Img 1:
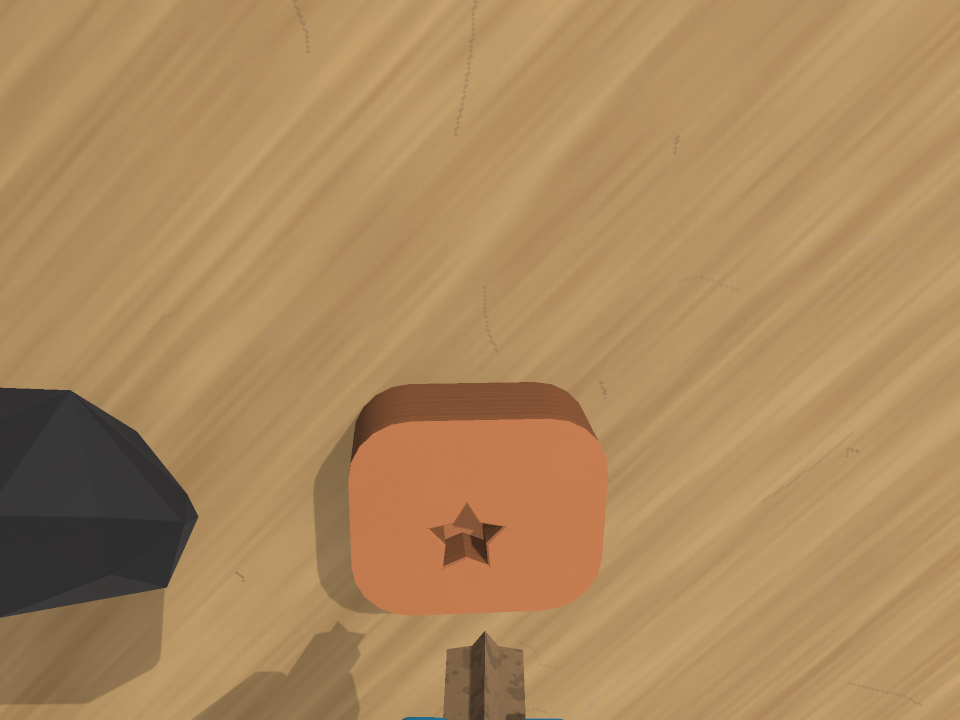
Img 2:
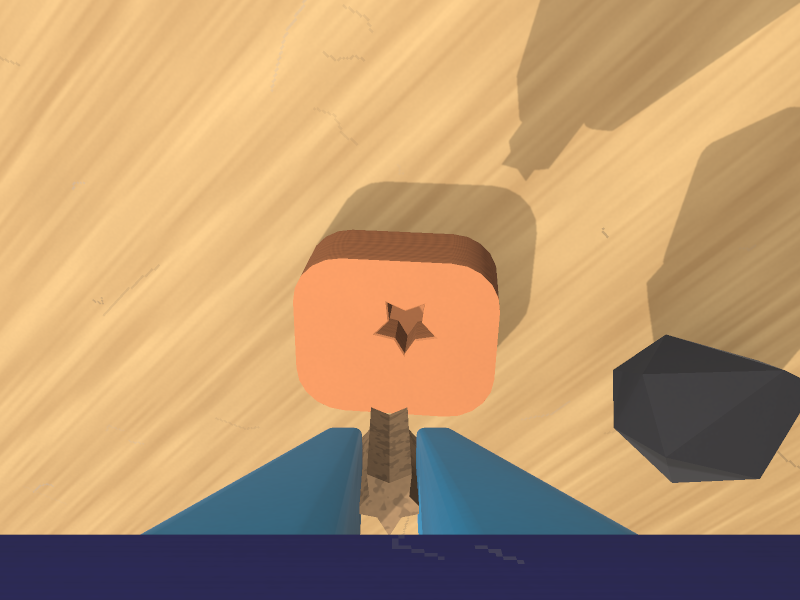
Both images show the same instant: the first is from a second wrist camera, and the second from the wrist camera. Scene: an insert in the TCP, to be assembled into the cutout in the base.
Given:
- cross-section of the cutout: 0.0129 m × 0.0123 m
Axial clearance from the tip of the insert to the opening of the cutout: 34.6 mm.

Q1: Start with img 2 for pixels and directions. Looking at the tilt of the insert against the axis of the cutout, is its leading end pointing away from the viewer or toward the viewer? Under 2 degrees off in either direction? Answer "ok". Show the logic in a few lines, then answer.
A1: If it were straight, the insert would be seen about 36° from end-on
It's seen about 24° from end-on
Its back end leans 36 - 24 = 12° toward the viewer, so its leading end points away from the viewer
Final answer: Away

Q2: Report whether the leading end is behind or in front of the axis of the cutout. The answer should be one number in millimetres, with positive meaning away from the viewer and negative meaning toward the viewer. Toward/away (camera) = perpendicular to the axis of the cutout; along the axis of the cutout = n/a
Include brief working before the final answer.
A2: Img 2: leading end at (389, 430), cutout at (405, 327)
Img 1: leading end at (484, 657), cutout at (466, 539)
Let g be the gap along the axis, d the offset away from img 2's camera, and s the offset to the right in img 2
s ≈ 0.2 mm
In img 2 it looks 18.3 mm out along the axis: 0.47 g + 0.88 d = 18.3
In img 1 it looks 16.0 mm out along the axis: 0.52 g - 0.83 d - 0.22 s = 16.0
Solving: g = 34.6 mm, d = 2.3 mm
Final answer: 2.3

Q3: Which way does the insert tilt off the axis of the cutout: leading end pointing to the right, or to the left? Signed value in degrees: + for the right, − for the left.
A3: -4
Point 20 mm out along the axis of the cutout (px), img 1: (475, 608)
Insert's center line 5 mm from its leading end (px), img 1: (484, 688)
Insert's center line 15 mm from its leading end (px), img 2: (389, 469)
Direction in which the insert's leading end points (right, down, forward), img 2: [0.00, -0.24, 0.97]
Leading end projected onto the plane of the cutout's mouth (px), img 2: (404, 336)
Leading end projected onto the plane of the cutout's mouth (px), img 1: (466, 527)

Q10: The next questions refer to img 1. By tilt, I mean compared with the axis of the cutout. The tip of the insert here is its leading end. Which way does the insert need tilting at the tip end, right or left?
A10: Left

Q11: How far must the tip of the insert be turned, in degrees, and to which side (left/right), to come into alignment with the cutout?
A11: 7 degrees, left
